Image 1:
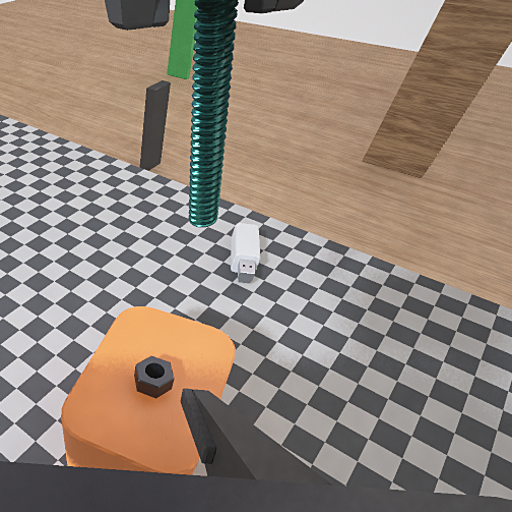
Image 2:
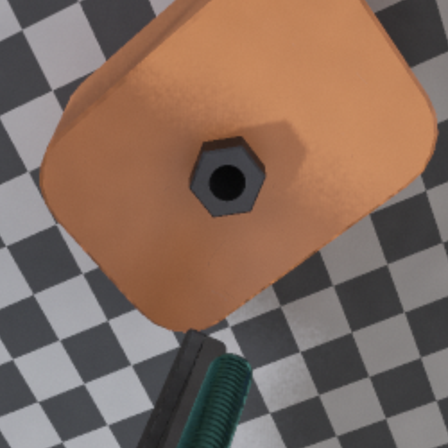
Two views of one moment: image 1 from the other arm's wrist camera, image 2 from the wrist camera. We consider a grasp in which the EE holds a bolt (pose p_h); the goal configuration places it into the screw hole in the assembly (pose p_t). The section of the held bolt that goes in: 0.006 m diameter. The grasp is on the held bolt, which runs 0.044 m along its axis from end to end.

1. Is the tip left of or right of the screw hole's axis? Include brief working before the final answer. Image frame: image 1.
Tip at [203, 219], screw hole at [154, 370]
Gap along the axis ≈ 59.0 mm
Pushed straight in, it lands at [164, 384]
Its miss has a component of 12.1 px right
Scale that way ≈ 3.09 px/mm
Offset = 12.1 / 3.09 = 3.9 mm
Answer: Right
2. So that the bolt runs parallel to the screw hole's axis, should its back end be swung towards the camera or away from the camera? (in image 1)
Away
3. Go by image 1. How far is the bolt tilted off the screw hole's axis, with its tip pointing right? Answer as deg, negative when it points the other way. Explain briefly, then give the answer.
Tip at [203, 219]
30 mm back along its center line: [213, 44]
If it were straight, that would be at [246, 35]
The difference has a component of 30.1 px left
At about 6.97 px/mm, that's 30.1 / 6.97 = 4.3 mm
Its back end leans asin(4.3 / 30) = 8° that way, so its tip points right
Answer: 8
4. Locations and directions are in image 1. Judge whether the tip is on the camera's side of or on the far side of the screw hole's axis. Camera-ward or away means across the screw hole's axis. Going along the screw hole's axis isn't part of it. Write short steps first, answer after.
Image 1: tip at [203, 219], screw hole at [154, 370]
Image 2: tip at [231, 372], screw hole at [227, 183]
Let g be the gap along the axis, d the offset away from image 1's camera, and s the offset to the right in image 1
s ≈ 3.9 mm
In image 1 it looks 32.7 mm out along the axis: 0.62 g + 0.79 d - 0.02 s = 32.7
In image 2 it looks 23.9 mm out along the axis: 0.31 g - 0.69 d + 0.66 s = 23.9
Solving: g = 58.7 mm, d = -4.6 mm
Answer: Camera's side
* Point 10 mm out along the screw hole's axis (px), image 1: [158, 351]
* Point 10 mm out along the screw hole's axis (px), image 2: [228, 202]
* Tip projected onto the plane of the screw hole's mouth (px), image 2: [226, 216]
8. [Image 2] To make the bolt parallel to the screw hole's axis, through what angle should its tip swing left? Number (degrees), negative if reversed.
10
